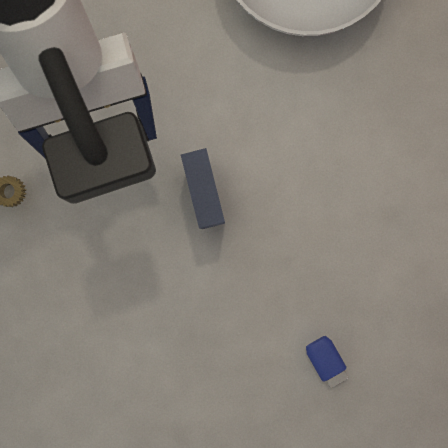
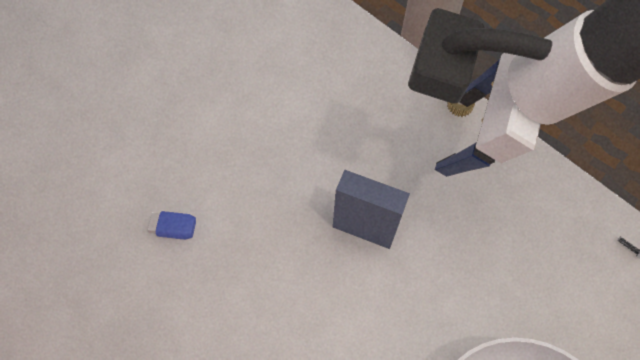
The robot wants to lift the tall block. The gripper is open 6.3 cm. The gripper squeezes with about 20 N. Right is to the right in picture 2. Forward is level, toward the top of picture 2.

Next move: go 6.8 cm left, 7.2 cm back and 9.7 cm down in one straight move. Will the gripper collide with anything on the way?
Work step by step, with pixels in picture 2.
Path of the gripper's tip: (452, 134) to (364, 252)
Height above the table: 11.6 cm to 2.0 cm
After 4.3 cm, a finger hits the tall block at (406, 202).
Answer: Yes.
